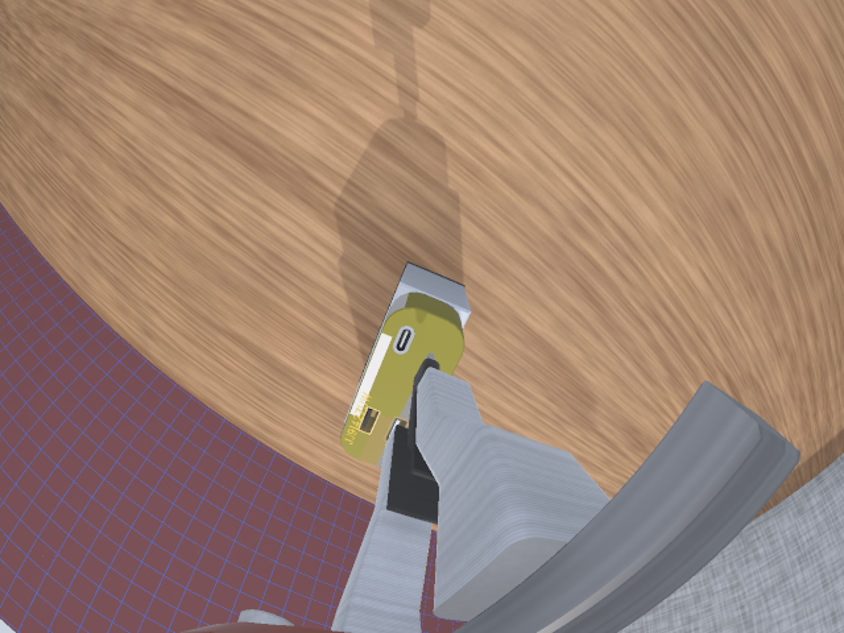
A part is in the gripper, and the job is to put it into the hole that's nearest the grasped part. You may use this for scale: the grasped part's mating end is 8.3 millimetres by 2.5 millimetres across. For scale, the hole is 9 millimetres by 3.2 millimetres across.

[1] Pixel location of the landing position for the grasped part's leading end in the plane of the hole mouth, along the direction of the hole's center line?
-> (427, 351)
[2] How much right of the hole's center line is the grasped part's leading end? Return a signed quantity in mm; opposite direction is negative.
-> 9.2
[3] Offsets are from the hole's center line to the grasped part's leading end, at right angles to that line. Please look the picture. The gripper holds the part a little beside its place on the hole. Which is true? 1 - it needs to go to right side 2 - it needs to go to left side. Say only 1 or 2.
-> 2
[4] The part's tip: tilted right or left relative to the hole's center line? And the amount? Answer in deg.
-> Hard to tell from this view: probably between 17° left and 15° right. A closer look or another angle would help.
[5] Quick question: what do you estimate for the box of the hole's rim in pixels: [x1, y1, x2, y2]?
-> [396, 329, 411, 351]
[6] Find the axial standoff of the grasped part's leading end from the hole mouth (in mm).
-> 9.2
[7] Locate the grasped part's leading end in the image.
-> (427, 363)
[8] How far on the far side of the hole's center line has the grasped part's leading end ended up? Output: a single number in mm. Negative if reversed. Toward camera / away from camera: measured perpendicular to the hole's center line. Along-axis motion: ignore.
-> 3.2
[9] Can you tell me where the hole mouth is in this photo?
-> (403, 340)
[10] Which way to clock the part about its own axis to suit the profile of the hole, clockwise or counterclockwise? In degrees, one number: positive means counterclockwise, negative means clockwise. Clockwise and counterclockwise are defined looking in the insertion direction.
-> 3
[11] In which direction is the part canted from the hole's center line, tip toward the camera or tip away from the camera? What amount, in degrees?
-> Unclear from this view: probably between 5° toward and 29° away. A closer look or another angle would help.
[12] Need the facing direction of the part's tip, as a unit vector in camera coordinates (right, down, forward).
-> [0.02, -0.29, 0.96]
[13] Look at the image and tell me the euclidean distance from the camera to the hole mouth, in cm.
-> 13.1 cm
